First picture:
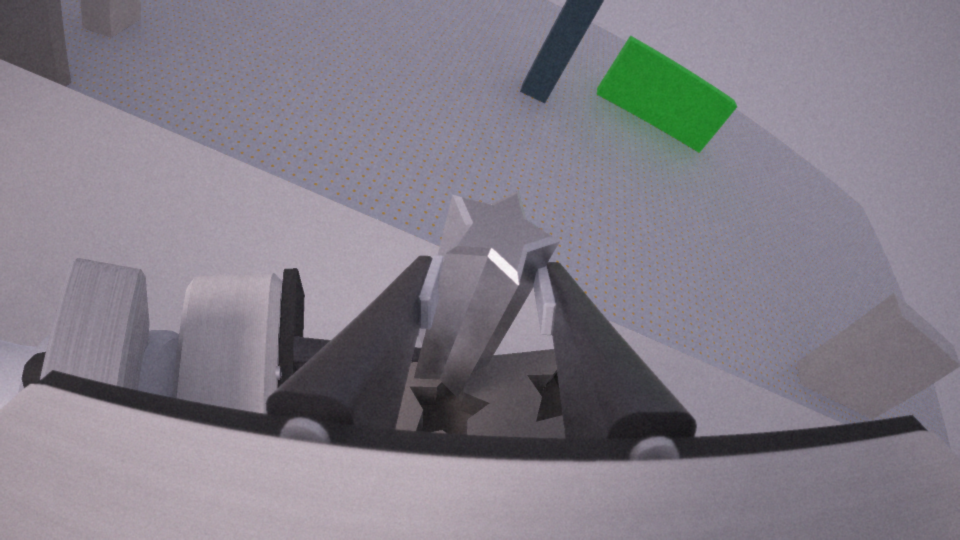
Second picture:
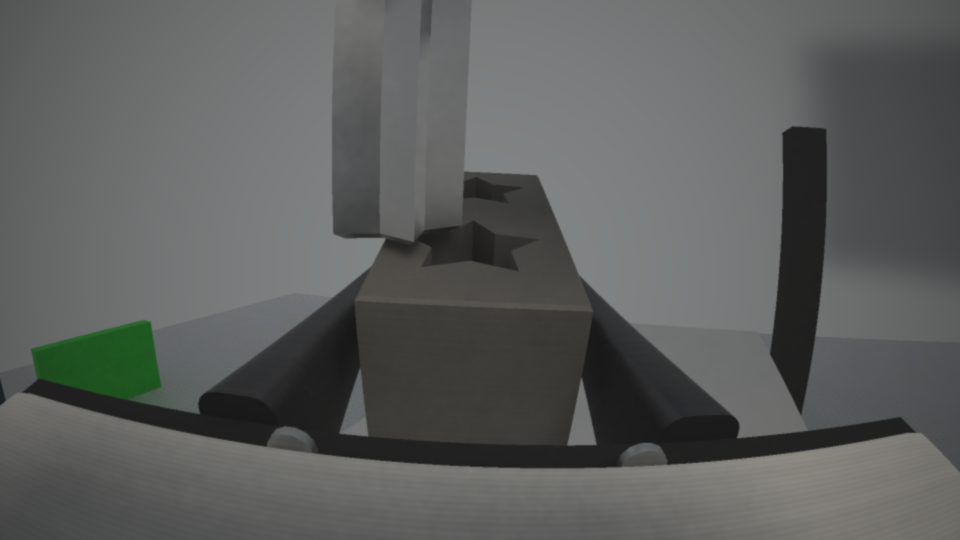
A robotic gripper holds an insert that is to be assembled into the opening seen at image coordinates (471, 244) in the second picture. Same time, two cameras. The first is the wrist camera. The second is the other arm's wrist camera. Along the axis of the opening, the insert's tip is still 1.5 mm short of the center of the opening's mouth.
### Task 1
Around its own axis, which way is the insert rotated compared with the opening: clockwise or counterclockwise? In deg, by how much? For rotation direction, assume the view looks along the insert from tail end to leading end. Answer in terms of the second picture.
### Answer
Clockwise, 11°
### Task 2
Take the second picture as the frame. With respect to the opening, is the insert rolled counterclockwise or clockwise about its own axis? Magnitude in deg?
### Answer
Clockwise, 11°
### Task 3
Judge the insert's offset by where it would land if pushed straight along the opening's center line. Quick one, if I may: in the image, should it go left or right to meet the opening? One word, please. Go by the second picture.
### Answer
right
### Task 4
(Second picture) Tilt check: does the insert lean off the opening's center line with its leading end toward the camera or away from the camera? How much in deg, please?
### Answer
Toward, 6°
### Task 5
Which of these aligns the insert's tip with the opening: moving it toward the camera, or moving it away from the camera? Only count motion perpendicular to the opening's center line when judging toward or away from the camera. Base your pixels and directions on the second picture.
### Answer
Toward
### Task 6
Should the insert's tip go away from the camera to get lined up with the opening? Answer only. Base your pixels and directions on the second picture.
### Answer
No
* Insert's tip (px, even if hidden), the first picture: [447, 362]
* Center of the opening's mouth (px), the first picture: [446, 407]
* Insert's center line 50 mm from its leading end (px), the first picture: [477, 288]
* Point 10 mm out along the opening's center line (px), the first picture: [448, 398]
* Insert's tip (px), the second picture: [394, 230]
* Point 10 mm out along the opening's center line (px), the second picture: [473, 194]
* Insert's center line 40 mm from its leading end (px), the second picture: [399, 24]
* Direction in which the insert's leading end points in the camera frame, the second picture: [-0.05, 0.95, 0.32]
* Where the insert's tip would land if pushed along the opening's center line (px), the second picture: [394, 237]
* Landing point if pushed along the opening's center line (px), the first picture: [447, 363]
